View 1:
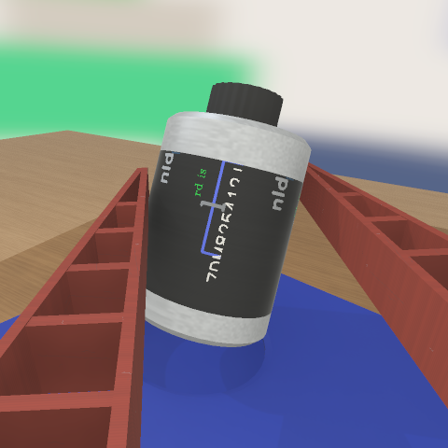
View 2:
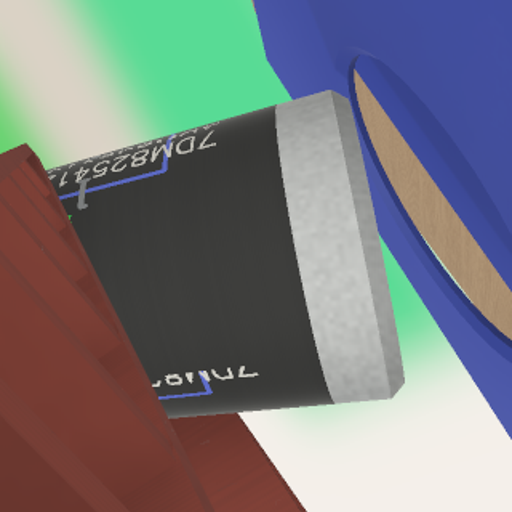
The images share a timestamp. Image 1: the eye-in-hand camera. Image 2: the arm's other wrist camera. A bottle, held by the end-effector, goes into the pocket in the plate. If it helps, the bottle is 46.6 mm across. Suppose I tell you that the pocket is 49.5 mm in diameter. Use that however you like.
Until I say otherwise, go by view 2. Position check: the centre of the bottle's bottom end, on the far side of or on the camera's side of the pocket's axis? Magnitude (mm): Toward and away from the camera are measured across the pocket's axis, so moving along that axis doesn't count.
camera's side, 1.4 mm
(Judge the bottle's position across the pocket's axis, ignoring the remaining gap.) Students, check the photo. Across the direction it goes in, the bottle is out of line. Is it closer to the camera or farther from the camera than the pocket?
Closer
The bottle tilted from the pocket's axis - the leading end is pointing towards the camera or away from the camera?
towards
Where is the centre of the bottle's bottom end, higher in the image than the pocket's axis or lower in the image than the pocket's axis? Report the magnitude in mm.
lower, 0.9 mm
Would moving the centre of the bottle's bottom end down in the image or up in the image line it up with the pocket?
up
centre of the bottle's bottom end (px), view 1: (193, 314)
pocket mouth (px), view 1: (191, 332)
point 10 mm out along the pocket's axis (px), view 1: (193, 307)
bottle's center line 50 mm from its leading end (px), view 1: (229, 167)
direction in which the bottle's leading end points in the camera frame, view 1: [-0.23, 0.97, 0.03]
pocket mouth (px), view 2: (428, 207)
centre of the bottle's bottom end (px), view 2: (375, 240)
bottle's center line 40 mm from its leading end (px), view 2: (121, 287)
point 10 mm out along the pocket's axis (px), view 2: (360, 240)
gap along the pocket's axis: 8.4 mm
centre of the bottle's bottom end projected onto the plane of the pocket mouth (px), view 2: (433, 212)
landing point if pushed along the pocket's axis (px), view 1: (192, 335)
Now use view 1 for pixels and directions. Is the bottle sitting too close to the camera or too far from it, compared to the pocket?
Too close
